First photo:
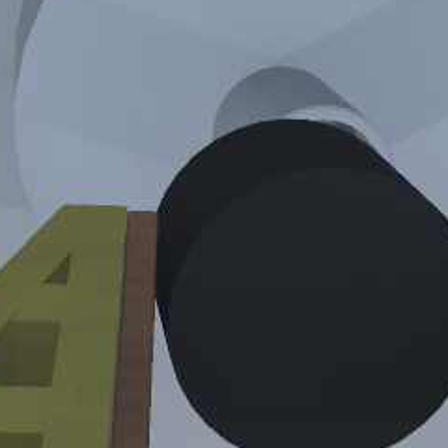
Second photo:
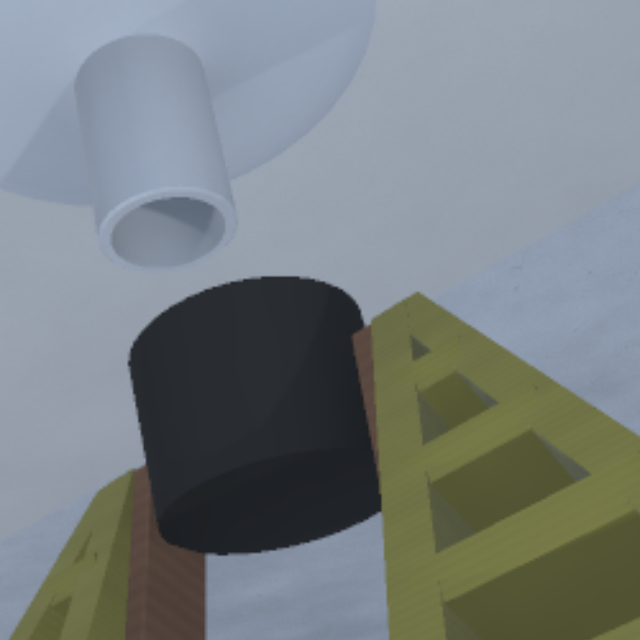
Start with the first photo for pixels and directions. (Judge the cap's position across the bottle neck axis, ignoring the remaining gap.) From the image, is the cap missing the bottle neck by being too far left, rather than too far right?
Yes
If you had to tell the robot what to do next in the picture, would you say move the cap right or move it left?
I'd say move it right.
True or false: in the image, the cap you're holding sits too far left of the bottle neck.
True
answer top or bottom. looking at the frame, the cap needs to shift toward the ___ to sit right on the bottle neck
top
